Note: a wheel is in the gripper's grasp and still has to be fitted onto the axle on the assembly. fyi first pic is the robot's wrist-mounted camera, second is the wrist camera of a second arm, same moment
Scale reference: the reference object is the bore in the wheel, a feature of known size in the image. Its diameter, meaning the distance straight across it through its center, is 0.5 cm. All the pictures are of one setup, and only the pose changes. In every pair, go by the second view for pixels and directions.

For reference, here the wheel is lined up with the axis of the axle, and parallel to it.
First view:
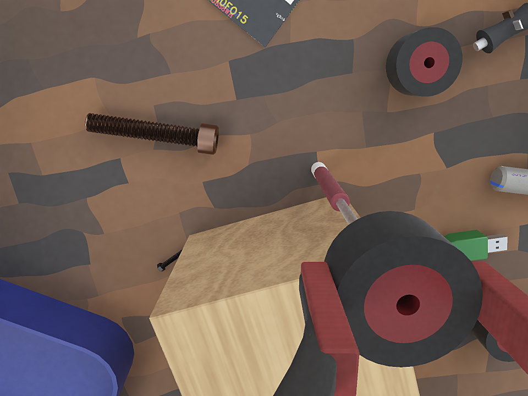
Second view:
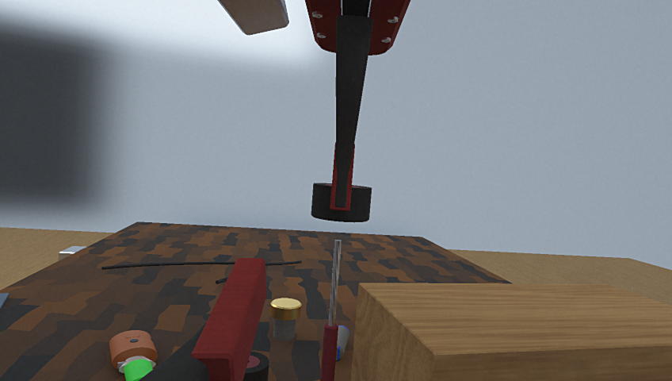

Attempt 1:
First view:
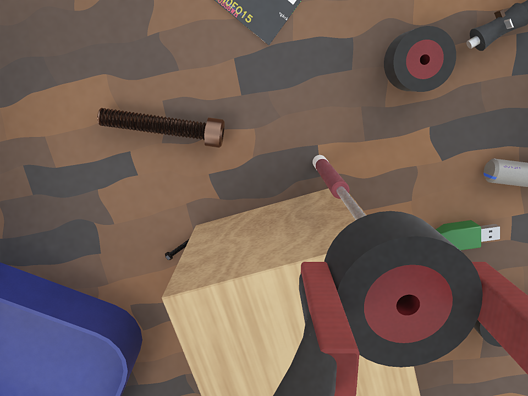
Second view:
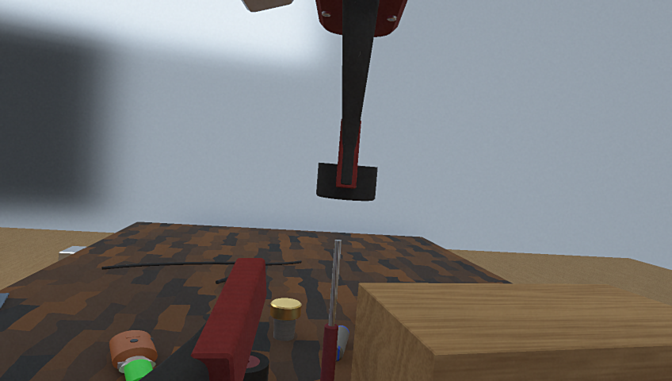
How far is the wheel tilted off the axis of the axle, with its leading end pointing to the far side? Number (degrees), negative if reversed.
0
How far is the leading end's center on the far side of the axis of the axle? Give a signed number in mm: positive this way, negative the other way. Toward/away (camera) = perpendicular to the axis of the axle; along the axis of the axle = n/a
-2.1
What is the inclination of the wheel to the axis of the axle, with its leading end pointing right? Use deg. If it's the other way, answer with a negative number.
0
